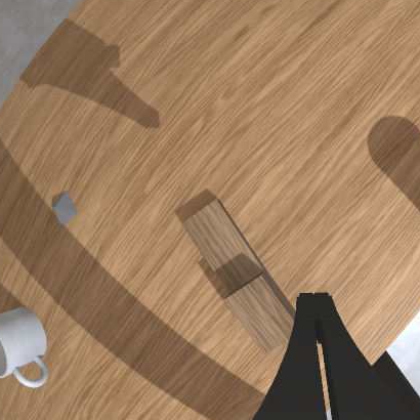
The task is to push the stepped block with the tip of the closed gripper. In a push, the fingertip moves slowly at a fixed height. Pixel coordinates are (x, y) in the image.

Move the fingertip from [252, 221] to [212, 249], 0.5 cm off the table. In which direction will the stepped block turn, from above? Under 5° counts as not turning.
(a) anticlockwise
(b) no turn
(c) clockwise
a
